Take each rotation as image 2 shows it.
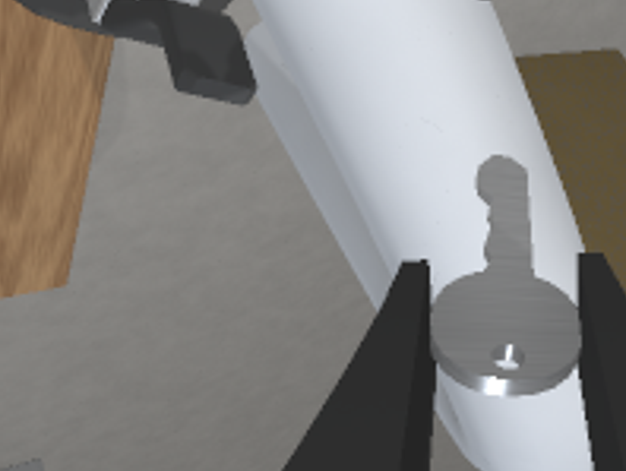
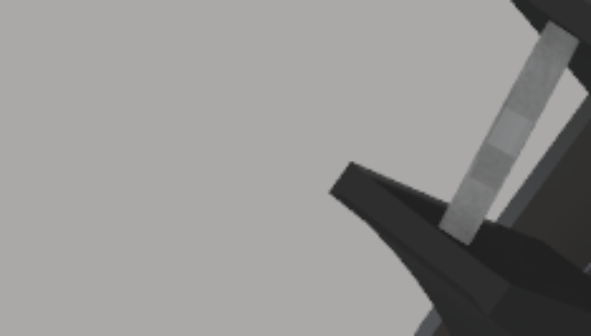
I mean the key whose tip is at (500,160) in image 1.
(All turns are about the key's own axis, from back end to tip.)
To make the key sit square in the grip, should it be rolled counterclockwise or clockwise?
clockwise
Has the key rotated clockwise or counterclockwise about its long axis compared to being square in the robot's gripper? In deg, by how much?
8° counterclockwise
